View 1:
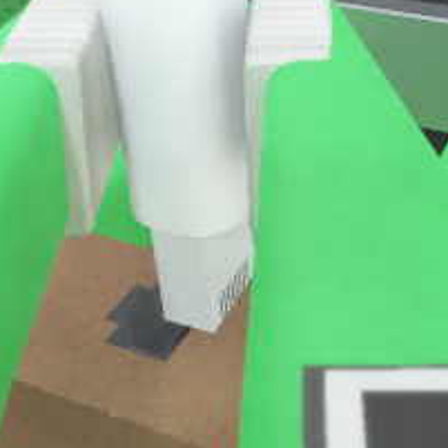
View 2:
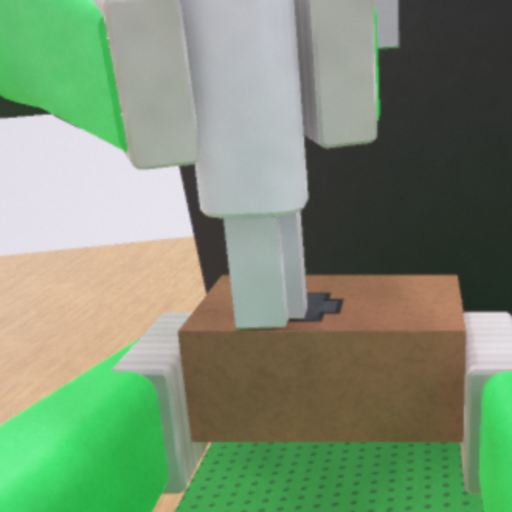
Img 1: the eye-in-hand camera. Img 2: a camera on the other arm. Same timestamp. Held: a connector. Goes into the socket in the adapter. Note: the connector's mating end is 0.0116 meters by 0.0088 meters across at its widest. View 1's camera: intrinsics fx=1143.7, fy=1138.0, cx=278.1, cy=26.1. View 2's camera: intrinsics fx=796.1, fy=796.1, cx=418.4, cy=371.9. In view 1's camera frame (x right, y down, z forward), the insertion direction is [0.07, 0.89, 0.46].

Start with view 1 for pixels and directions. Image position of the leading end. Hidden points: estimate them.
(211, 295)
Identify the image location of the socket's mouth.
(165, 315)
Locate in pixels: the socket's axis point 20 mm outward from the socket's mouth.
(144, 178)
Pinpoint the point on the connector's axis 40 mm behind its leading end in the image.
(176, 7)
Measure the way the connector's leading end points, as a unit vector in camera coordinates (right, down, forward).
[0.06, 0.87, 0.48]
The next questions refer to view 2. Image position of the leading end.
(266, 315)
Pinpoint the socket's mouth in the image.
(297, 306)
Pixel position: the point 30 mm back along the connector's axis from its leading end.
(245, 87)
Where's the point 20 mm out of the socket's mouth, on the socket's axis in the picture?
(289, 166)
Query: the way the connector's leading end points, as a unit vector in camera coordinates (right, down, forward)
[0.02, 0.93, 0.38]
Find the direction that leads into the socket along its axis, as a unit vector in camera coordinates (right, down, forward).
[0.00, 0.92, 0.40]
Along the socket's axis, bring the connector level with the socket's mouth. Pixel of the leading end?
(266, 317)
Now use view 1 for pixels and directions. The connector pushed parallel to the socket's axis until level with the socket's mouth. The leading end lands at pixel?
(211, 298)
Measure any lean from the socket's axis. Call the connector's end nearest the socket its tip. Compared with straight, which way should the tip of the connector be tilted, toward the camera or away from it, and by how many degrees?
Toward the camera, 2°
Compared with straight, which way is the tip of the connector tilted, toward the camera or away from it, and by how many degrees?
Away from the camera, 2°
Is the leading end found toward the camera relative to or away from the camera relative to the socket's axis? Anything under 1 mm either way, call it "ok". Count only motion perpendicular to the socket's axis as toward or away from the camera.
Away
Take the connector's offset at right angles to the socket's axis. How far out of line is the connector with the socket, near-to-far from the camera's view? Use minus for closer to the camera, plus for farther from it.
+1.7 mm
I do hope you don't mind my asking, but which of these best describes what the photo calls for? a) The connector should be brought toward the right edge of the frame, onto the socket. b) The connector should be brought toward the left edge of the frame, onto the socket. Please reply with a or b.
b
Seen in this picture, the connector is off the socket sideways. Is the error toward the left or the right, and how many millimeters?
Toward the right, 5.8 mm
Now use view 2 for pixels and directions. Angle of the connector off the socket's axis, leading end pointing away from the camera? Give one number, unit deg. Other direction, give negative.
-1
